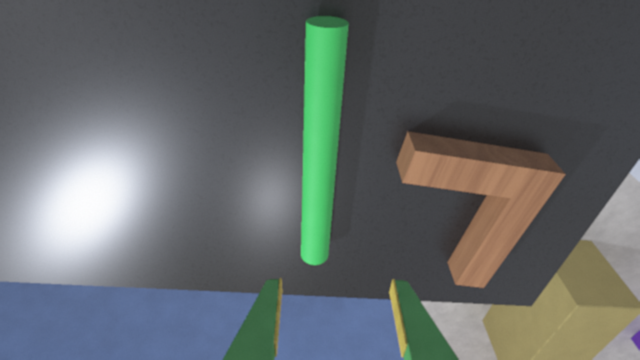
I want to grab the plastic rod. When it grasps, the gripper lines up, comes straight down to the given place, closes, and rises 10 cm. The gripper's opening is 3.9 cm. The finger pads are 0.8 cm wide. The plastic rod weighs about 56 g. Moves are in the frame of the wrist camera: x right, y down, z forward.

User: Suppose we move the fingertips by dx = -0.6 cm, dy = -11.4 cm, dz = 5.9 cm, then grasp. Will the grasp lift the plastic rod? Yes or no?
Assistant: Yes

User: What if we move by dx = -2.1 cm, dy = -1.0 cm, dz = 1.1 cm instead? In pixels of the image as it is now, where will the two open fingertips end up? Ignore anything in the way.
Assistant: [230, 251] and [332, 252]

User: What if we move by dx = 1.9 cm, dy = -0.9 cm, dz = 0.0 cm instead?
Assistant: [335, 258] and [444, 259]

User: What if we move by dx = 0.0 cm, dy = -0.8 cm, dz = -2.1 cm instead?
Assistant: [275, 278] and [403, 279]

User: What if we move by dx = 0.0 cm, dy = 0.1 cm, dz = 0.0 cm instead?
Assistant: [282, 288] and [390, 289]

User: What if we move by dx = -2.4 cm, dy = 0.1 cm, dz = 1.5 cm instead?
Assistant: [226, 275] and [324, 276]

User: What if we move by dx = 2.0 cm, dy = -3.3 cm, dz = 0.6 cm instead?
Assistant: [337, 192] and [441, 193]

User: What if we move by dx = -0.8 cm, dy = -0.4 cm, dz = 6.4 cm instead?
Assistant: [279, 244] and [353, 244]

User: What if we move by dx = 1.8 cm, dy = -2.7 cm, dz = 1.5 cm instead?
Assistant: [330, 204] and [428, 206]
